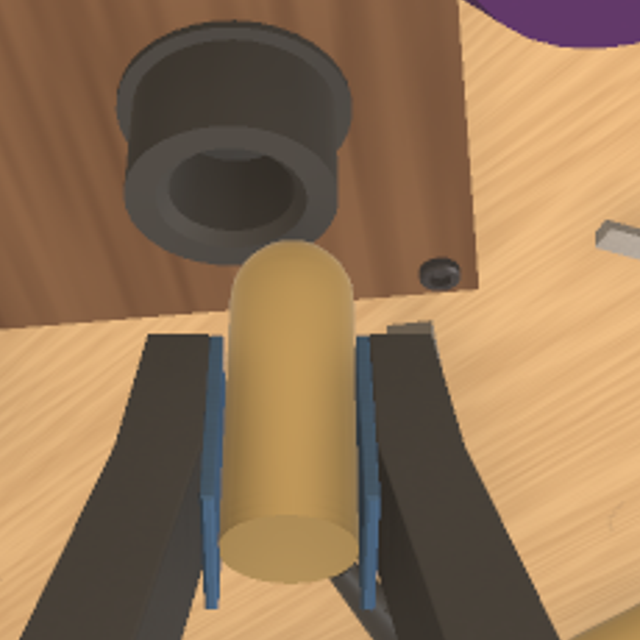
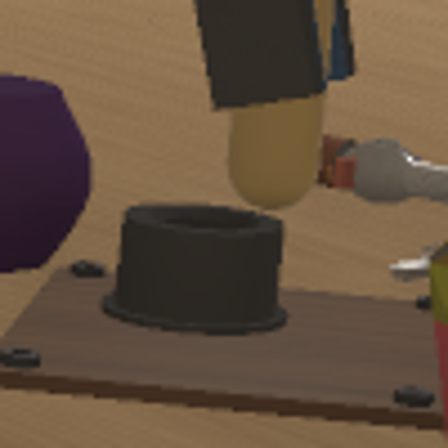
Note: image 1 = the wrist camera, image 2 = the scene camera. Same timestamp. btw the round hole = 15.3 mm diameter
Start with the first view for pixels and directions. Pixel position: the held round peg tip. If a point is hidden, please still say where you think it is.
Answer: [292, 255]
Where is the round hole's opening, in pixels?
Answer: [231, 199]
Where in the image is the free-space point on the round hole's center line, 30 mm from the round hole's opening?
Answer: [224, 412]
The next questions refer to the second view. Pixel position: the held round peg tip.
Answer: [269, 208]
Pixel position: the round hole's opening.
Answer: [204, 218]
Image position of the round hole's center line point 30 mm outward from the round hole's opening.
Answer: [224, 32]
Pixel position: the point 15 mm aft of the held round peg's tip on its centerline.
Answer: [277, 116]
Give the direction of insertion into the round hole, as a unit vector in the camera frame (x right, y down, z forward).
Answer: [-0.11, 0.99, 0.00]
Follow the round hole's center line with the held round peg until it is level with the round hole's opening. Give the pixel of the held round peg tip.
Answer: [268, 218]
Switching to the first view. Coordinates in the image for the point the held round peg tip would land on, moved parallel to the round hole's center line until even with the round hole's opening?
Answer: [292, 245]
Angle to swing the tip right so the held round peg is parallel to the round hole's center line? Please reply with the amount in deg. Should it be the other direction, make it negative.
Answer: -0.8
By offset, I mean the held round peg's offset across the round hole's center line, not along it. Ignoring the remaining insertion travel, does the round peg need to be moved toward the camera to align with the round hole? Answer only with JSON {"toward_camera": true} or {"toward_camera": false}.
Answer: {"toward_camera": true}
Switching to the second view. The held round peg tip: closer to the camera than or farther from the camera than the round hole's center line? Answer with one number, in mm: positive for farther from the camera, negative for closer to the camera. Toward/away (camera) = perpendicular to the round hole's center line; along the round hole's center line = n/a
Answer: 5.4
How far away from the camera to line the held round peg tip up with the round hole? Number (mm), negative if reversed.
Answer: -5.4
